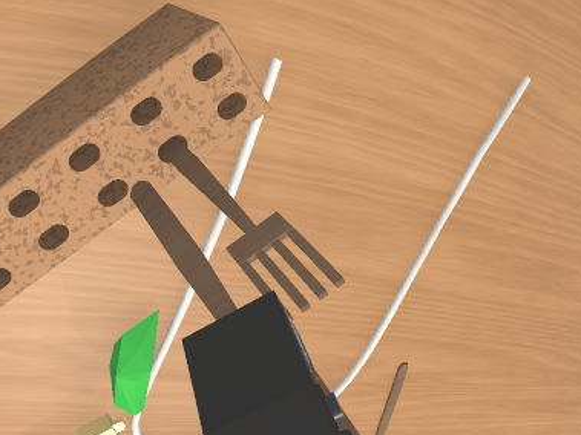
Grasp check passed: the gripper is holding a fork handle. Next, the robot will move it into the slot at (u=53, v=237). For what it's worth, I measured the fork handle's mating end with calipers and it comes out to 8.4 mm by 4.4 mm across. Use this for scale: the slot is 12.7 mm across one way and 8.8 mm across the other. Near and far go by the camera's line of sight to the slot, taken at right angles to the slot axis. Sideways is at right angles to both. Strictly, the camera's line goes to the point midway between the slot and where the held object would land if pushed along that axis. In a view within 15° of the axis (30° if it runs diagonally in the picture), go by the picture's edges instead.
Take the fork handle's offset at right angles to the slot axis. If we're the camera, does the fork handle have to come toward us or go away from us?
away from us

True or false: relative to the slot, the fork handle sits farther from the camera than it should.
False

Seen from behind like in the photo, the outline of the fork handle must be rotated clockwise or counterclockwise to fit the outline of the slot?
clockwise

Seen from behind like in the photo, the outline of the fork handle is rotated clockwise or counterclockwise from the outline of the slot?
counterclockwise

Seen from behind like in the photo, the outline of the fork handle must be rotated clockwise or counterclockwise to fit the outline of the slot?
clockwise

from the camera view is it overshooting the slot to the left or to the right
to the right

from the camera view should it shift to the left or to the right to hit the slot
to the left

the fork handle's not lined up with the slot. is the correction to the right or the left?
to the left

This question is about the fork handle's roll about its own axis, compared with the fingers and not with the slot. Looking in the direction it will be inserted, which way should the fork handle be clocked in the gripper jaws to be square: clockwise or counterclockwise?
Clockwise

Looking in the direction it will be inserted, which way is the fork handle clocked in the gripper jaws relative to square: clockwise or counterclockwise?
Counterclockwise
